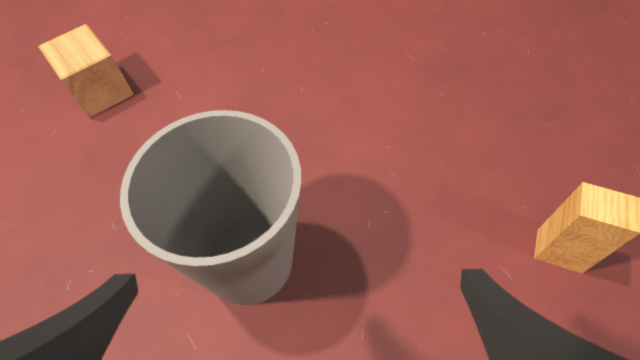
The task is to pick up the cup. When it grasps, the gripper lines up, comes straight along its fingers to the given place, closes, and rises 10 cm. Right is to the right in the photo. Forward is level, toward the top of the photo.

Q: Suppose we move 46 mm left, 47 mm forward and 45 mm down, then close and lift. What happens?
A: It's held firmly, and lifts cleanly.
